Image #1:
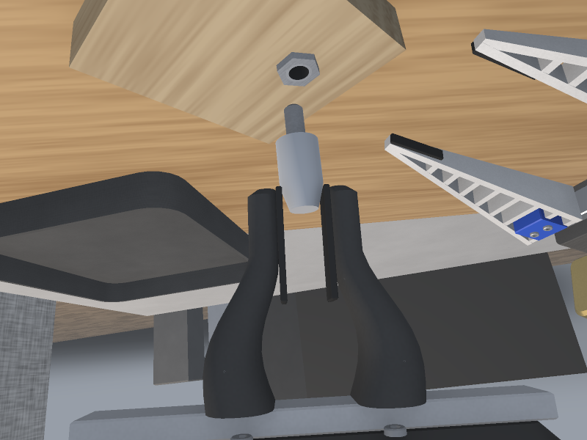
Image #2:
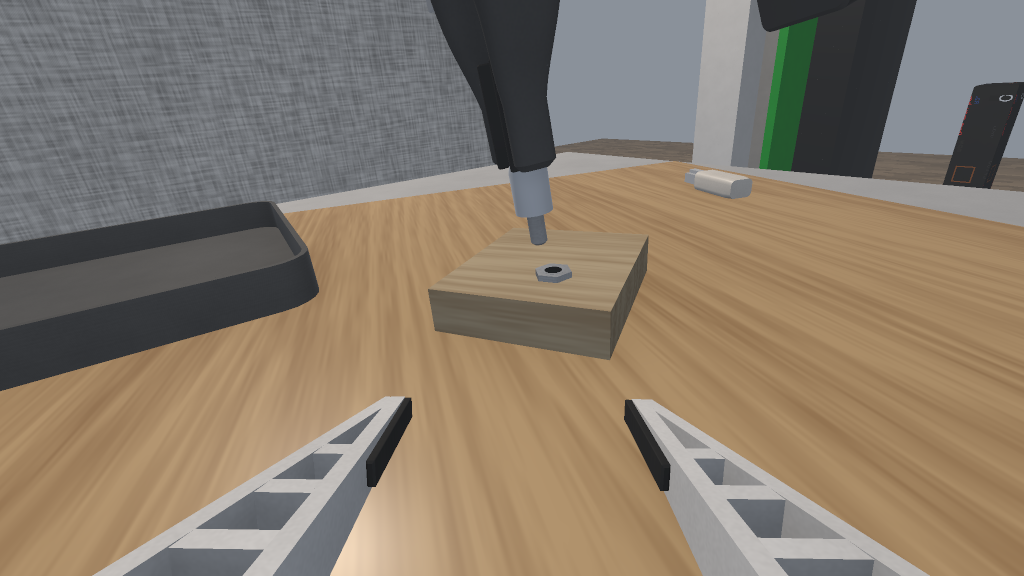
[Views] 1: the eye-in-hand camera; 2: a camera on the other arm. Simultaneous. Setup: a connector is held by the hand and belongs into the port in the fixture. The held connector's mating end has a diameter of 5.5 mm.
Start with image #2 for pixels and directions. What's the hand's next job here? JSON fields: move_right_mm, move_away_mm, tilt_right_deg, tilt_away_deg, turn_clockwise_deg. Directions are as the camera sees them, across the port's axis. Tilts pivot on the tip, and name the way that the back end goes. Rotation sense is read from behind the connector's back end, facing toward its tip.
{"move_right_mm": 4.1, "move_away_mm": -1.3, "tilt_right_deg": 6, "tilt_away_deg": 2, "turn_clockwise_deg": 0}
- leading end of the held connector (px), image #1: [293, 107]
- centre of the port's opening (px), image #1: [298, 72]
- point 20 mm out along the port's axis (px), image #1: [307, 131]
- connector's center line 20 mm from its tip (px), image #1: [300, 171]
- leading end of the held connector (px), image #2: [539, 243]
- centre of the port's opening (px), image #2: [553, 269]
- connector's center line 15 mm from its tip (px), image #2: [532, 199]
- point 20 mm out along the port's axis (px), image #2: [550, 211]
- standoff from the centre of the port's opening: 0.9 cm
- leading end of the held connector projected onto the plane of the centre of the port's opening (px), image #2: [541, 269]
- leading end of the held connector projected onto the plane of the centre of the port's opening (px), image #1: [289, 81]
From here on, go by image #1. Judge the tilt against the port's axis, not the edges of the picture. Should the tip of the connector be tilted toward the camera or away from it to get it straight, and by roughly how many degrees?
Away from the camera, 6.0°
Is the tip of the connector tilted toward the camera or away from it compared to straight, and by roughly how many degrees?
Toward the camera, 6.0°
